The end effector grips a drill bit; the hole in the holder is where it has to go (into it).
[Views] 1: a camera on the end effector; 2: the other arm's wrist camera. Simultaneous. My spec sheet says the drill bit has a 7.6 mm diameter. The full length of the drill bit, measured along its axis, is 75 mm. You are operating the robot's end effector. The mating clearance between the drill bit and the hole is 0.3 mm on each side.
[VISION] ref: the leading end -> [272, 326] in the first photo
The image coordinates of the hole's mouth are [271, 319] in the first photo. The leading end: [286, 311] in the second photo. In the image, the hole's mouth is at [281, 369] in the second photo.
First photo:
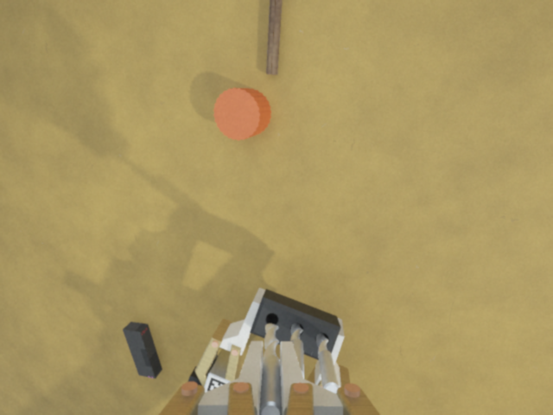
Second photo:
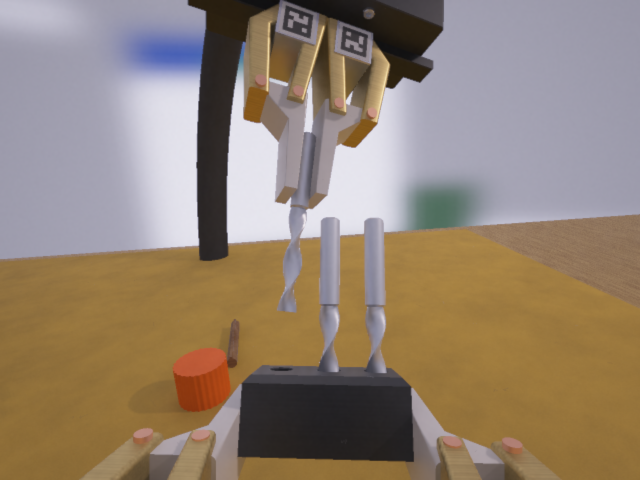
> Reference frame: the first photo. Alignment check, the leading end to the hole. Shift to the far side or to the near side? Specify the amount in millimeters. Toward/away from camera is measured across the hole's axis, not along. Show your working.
The first photo: leading end at [272, 326], hole at [271, 319]
The second photo: leading end at [286, 311], hole at [281, 369]
Let g be the gap along the axis, d the offset away from the first photo's camera, and s the offset to the right in the first photo
s ≈ 1.1 mm
In the first photo it looks 3.8 mm out along the axis: 0.34 g + 0.94 d - 0.01 s = 3.8
In the second photo it looks 20.7 mm out along the axis: 0.99 g - 0.15 d = 20.7
Solving: g = 20.4 mm, d = -3.3 mm
So: Far side, 3.3 mm
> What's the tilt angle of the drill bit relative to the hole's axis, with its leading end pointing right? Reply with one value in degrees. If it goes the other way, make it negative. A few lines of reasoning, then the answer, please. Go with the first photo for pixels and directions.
Leading end at [272, 326]
50 mm back along its center line: [271, 373]
If it were straight, that would be at [260, 372]
The difference has a component of 10.2 px right
At about 2.45 px/mm, that's 10.2 / 2.45 = 4.2 mm
Its back end leans asin(4.2 / 50) = 5° that way, so its leading end points left
So: -5
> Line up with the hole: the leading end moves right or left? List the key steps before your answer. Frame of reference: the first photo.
Leading end at [272, 326], hole at [271, 319]
Gap along the axis ≈ 20.4 mm
Pushed straight in, it lands at [274, 315]
Its miss has a component of 1.7 px right
Scale that way ≈ 1.55 px/mm
Offset = 1.7 / 1.55 = 1.1 mm
So: Left
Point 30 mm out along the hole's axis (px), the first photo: [266, 339]
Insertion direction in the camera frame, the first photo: [0.08, 0.03, 1.00]
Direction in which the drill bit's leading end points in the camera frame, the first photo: [-0.01, 0.02, 1.00]
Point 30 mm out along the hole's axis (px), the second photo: [284, 285]
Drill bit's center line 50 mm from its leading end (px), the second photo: [301, 189]
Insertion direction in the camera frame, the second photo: [-0.02, 0.98, -0.21]
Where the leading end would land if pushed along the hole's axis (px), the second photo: [284, 367]
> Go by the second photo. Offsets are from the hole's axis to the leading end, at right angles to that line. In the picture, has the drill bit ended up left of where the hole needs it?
No
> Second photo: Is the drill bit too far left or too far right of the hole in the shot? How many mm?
Right, 1.1 mm
